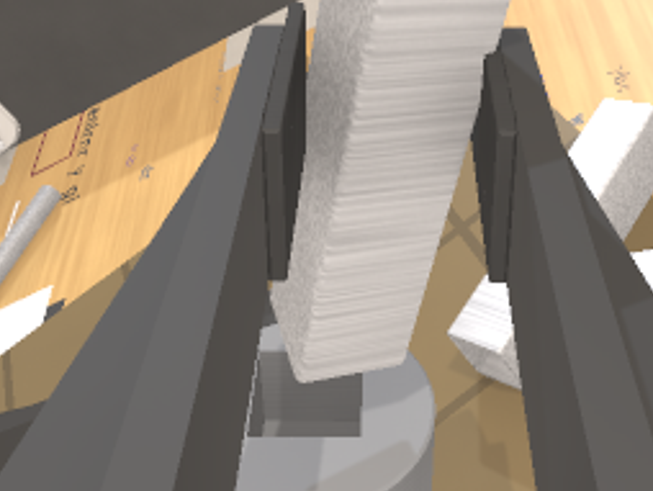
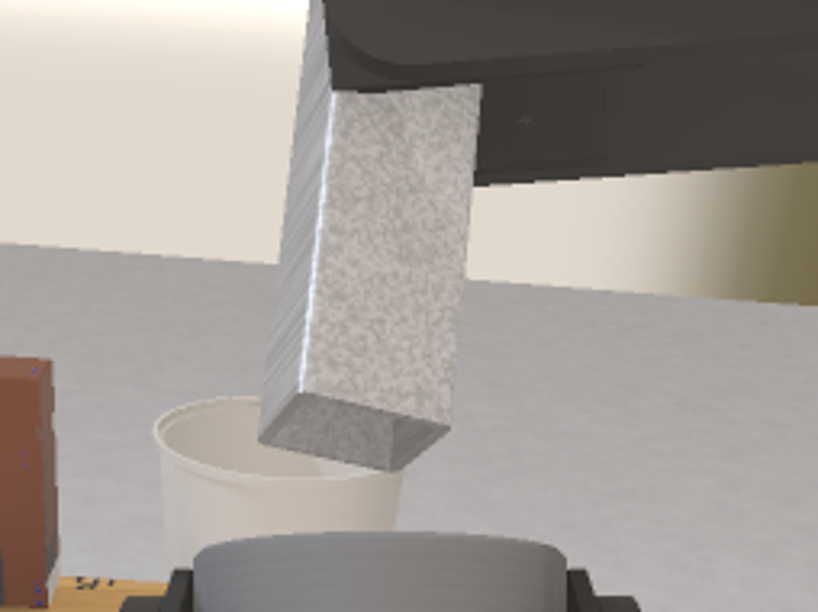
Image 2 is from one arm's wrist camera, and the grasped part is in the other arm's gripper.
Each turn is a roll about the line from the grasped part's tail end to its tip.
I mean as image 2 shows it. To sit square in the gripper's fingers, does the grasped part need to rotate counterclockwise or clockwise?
counterclockwise
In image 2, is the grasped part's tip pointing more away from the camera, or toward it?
toward
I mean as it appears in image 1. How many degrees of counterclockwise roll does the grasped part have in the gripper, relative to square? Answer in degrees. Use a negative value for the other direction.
20
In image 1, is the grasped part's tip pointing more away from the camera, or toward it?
away
